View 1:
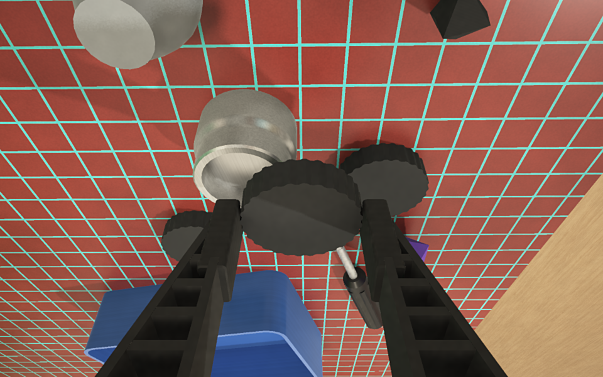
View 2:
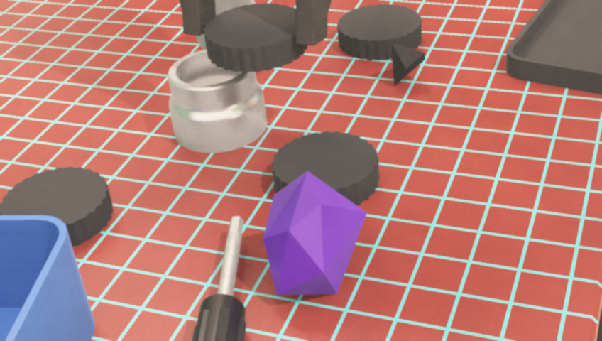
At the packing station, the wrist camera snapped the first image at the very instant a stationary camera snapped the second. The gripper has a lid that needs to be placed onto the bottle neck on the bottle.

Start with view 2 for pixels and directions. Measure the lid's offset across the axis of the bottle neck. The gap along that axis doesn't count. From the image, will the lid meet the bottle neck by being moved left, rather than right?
Yes

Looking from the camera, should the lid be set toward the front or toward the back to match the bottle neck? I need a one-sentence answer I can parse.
It should be set toward the back.
